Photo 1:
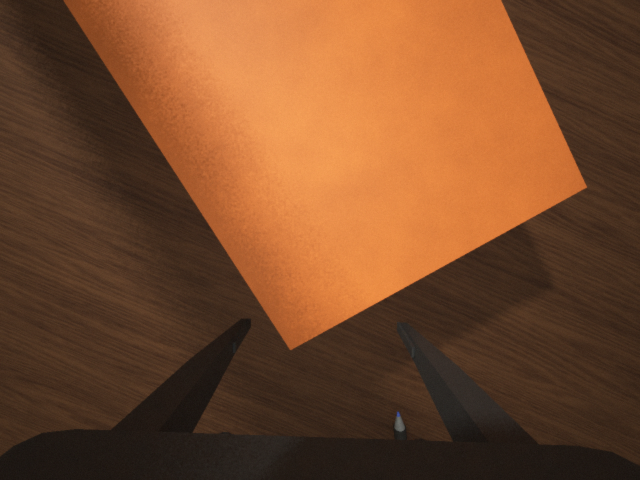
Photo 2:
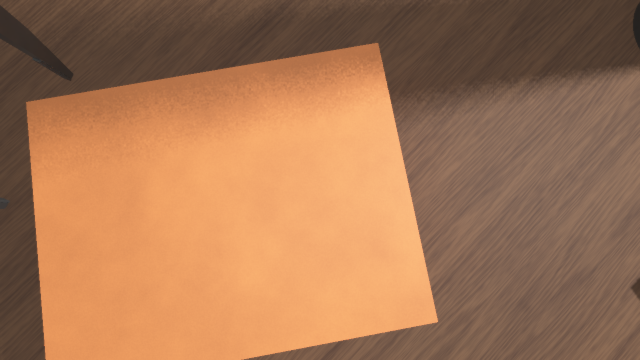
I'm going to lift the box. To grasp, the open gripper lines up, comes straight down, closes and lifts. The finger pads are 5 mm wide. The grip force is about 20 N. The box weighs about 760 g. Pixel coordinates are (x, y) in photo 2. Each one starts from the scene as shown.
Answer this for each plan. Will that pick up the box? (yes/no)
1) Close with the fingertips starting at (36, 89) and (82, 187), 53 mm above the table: no
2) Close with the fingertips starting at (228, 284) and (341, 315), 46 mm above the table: no
